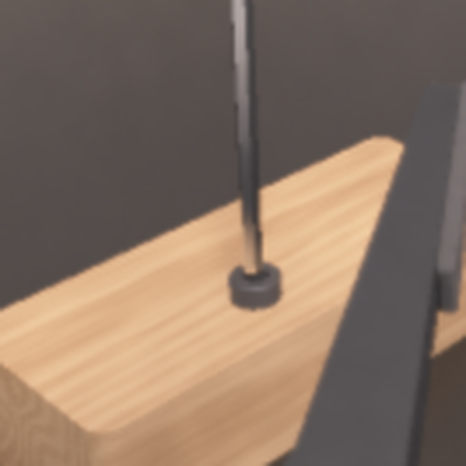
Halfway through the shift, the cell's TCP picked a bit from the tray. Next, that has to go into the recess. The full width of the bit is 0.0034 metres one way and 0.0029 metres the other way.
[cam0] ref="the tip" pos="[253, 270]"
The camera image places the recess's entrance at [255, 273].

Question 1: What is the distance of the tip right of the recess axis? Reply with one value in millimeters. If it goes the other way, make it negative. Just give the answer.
-0.3
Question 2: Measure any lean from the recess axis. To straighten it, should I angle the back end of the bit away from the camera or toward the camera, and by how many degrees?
Toward the camera, 9 degrees
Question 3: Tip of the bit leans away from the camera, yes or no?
No
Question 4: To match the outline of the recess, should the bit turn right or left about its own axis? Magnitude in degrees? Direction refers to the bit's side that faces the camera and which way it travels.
Hard to tell from this view: somewhere between 47° left and 19° right. A closer look or another angle would help.
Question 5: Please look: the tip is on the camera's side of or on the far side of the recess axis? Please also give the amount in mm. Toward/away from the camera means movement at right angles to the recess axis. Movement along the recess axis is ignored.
far side, 0.5 mm
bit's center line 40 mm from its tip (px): [242, 22]
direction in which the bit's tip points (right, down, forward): [-0.03, 0.95, 0.30]
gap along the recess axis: 0.4 mm
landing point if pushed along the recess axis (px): [253, 272]
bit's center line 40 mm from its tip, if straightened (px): [242, 37]
